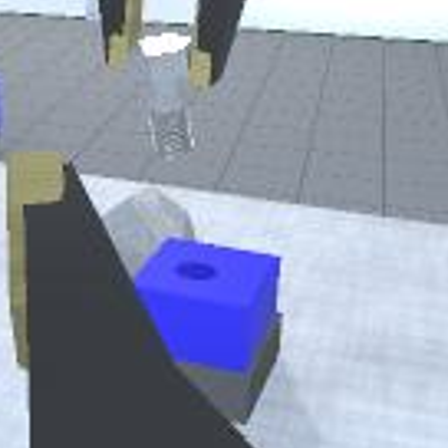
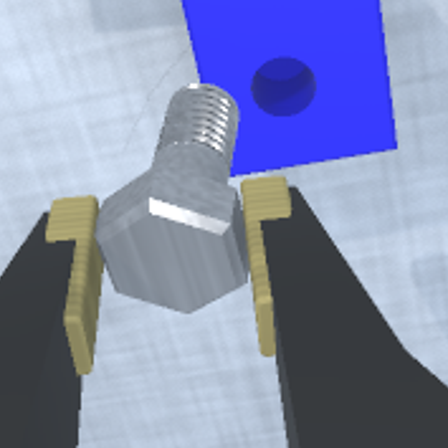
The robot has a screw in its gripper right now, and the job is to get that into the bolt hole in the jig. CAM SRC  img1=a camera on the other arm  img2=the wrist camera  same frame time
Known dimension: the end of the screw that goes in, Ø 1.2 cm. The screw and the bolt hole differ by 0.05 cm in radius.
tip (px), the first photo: [174, 152]
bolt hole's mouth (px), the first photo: [196, 270]
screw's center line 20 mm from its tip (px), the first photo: [166, 91]
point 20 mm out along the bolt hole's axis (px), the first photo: [200, 208]
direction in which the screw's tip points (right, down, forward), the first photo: [0.17, 0.91, 0.38]
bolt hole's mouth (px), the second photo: [283, 87]
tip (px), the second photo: [203, 111]
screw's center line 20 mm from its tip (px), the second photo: [185, 192]
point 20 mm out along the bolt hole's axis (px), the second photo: [288, 132]
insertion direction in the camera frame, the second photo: [0.04, -0.50, 0.87]
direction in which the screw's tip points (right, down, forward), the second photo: [0.13, -0.64, 0.76]
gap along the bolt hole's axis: 32.1 mm
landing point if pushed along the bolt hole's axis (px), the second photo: [210, 41]
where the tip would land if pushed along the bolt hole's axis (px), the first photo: [169, 249]
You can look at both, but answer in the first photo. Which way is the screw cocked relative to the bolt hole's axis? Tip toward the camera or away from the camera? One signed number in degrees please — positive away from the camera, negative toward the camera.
7
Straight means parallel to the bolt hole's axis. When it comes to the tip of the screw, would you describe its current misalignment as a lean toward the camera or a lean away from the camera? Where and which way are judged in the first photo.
Away
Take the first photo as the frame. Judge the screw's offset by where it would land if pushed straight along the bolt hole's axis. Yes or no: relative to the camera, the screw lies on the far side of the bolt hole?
Yes
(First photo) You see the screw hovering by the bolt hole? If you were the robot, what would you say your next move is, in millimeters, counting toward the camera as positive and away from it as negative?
+15.1 mm
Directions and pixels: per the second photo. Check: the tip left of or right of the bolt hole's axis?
left
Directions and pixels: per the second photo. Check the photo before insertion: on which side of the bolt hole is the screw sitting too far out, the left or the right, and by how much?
The left, 14.2 mm
